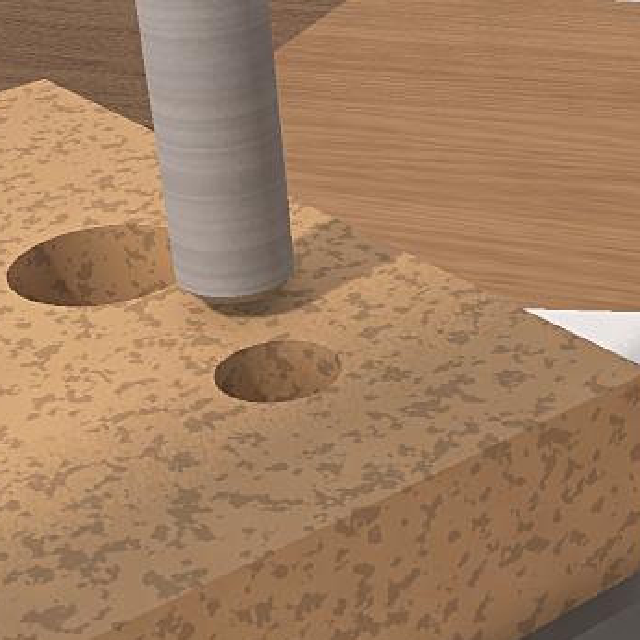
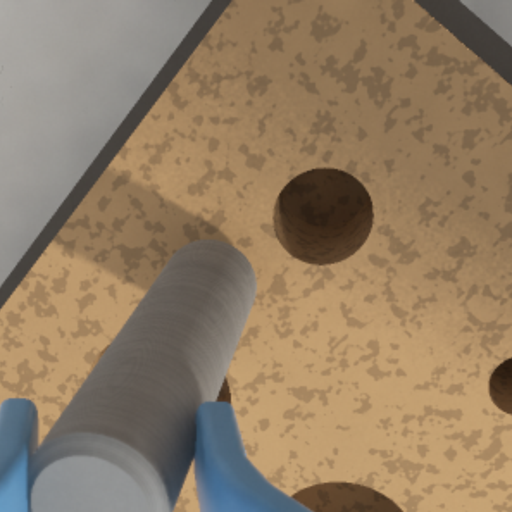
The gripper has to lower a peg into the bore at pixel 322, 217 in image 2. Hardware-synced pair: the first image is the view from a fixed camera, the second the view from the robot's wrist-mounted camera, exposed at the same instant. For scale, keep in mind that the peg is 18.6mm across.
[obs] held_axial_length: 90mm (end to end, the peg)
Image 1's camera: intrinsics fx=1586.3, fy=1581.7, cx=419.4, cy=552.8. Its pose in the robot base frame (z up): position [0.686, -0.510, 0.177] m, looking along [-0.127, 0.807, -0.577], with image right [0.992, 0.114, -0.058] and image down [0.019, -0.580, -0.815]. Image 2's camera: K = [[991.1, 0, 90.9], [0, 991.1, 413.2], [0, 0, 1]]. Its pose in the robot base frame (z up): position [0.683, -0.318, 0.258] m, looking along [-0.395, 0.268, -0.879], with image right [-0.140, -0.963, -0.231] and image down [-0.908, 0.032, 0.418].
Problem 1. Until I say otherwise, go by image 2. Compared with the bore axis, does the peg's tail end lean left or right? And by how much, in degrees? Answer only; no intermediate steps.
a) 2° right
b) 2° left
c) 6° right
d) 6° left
b
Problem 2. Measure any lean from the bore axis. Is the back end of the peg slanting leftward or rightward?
It slants leftward.
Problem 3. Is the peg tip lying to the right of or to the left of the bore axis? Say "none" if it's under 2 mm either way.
left
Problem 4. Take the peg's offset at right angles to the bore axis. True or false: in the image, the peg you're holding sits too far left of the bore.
True
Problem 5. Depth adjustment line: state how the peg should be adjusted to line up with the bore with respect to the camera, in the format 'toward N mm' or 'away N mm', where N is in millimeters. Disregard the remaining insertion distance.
toward 17.1 mm
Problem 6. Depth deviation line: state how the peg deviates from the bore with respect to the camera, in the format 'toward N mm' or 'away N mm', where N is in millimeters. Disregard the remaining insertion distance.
away 17.1 mm
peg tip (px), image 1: [236, 284]
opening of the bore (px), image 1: [278, 370]
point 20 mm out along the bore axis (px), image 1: [262, 243]
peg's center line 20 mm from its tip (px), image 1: [221, 160]
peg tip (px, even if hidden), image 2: [210, 282]
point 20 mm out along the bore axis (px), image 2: [319, 245]
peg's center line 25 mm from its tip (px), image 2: [188, 325]
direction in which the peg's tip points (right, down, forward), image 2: [0.26, -0.41, 0.87]
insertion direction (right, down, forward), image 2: [0.23, -0.42, 0.88]
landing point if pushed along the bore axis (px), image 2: [212, 277]
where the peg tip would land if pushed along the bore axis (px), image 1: [239, 302]
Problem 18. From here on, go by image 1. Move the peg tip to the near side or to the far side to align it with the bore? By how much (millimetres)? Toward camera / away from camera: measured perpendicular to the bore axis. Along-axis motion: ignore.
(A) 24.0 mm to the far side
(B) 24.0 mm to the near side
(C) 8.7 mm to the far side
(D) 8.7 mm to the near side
B
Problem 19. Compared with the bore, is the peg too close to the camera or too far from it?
Too far
